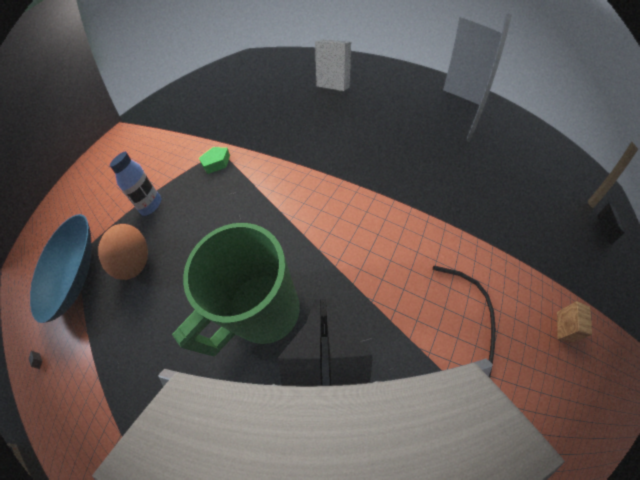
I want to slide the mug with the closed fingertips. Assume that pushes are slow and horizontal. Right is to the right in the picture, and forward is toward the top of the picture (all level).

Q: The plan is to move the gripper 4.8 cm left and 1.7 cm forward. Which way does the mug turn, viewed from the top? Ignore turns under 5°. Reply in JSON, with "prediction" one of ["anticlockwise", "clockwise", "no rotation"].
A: {"prediction": "anticlockwise"}

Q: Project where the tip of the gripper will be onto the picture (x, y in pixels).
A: [258, 286]

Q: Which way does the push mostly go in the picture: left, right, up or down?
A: left

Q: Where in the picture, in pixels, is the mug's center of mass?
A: [246, 300]

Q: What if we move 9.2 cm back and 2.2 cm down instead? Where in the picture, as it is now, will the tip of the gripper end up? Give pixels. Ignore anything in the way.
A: [324, 432]

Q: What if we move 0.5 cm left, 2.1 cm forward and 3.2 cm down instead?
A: [317, 295]

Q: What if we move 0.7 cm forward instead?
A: [323, 299]
